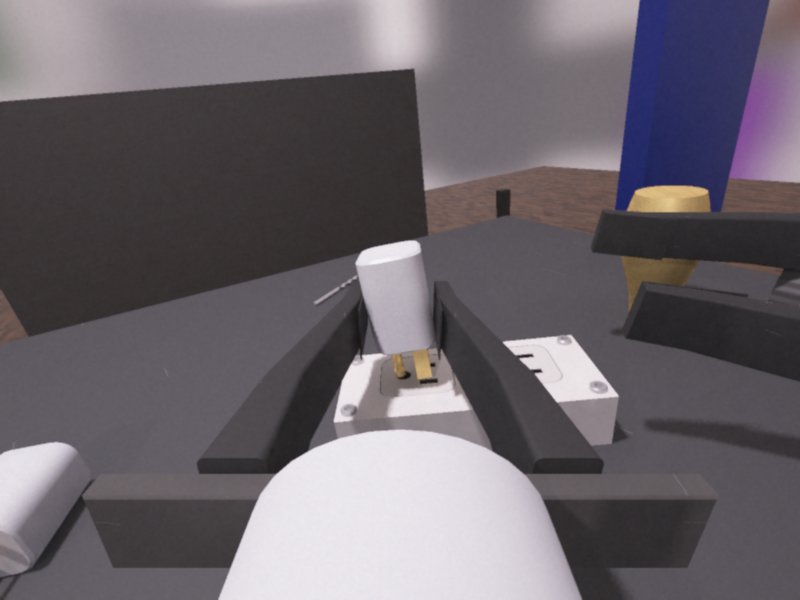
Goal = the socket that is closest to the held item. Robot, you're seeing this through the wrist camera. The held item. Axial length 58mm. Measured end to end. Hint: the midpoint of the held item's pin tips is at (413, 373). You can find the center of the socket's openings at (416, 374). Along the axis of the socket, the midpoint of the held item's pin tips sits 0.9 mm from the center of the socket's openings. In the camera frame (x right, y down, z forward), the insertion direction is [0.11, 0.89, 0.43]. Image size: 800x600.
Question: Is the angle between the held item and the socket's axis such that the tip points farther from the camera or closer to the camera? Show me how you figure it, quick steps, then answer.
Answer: Tip at (413, 373)
50 mm back along its center line: (392, 268)
If it were straight, that would be at (401, 271)
The difference has a component of 4.7 px farther from the camera
At about 0.83 px/mm, that's 4.7 / 0.83 = 5.7 mm
Its tail end leans asin(5.7 / 50) = 7° that way, so its tip points closer to the camera
So: closer
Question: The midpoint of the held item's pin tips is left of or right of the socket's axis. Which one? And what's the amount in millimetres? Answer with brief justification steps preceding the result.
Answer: Tip at (413, 373), socket at (416, 374)
Gap along the axis ≈ 0.9 mm
Pushed straight in, it lands at (413, 374)
Its miss has a component of 3.0 px left
Scale that way ≈ 2.17 px/mm
Offset = 3.0 / 2.17 = 1.4 mm
So: 1.4 mm left
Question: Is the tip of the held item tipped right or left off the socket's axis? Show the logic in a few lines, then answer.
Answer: Tip at (413, 373)
50 mm back along its center line: (392, 268)
If it were straight, that would be at (401, 271)
The difference has a component of 9.3 px left
At about 2.42 px/mm, that's 9.3 / 2.42 = 3.8 mm
Its tail end leans asin(3.8 / 50) = 4° that way, so its tip points right
So: right
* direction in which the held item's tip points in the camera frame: [0.19, 0.93, 0.32]
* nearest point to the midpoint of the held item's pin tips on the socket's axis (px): (416, 372)
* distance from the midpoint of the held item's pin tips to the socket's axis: 1.4 mm
